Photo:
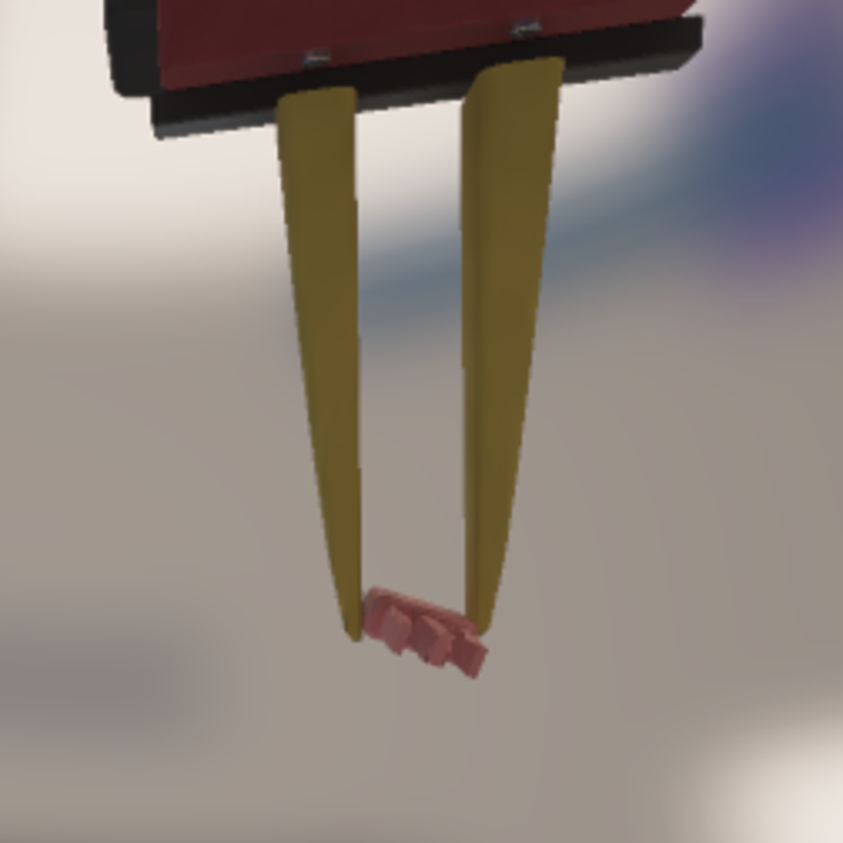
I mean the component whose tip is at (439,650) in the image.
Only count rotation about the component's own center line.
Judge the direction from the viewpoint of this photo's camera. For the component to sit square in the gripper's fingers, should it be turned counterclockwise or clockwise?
Counterclockwise
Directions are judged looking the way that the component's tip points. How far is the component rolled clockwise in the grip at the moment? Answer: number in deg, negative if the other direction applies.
-21
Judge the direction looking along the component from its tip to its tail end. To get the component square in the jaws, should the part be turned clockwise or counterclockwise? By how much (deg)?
21 degrees counterclockwise
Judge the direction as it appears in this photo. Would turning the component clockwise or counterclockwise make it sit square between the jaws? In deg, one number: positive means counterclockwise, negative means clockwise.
+21
